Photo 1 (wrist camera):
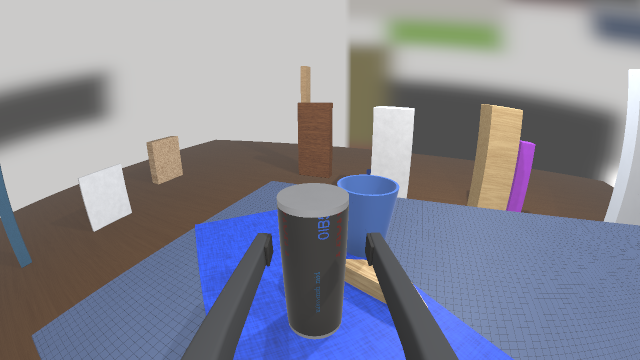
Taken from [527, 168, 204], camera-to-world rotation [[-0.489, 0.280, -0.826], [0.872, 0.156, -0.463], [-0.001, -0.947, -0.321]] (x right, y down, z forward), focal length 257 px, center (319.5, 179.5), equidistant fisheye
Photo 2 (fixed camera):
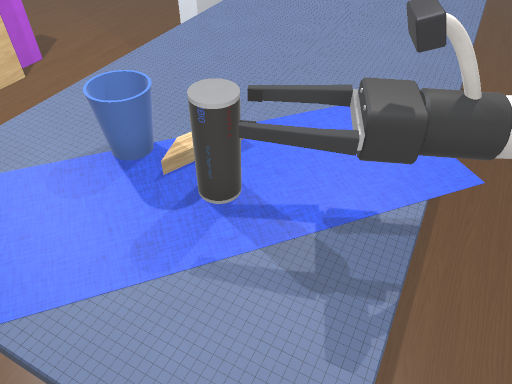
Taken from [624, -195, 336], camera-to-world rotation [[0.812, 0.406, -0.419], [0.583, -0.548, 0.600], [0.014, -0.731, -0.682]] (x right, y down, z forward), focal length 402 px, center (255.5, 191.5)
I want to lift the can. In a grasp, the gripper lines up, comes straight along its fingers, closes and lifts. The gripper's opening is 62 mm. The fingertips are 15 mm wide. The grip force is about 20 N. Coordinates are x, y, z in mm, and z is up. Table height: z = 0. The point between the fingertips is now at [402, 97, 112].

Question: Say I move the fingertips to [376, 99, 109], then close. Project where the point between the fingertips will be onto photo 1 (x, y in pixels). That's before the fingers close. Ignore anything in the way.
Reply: [339, 230]

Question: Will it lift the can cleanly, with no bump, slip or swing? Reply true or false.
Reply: false

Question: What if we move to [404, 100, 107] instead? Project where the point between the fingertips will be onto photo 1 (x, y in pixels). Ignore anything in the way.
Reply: [322, 251]

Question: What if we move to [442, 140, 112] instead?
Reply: [356, 303]

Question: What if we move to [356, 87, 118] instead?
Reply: [336, 206]

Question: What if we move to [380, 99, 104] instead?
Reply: [336, 238]
